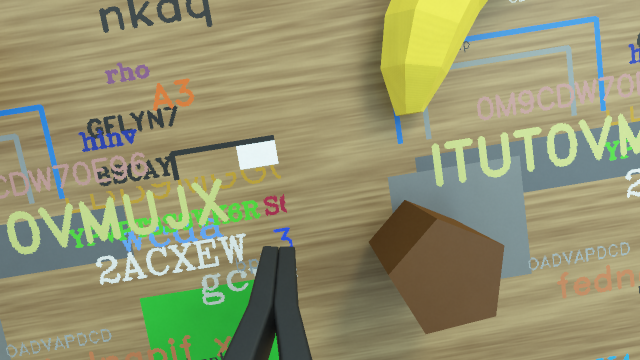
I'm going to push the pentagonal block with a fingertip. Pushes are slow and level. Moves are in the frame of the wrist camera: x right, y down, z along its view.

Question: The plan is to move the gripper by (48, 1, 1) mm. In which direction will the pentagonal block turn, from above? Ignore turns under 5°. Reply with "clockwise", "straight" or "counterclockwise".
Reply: straight
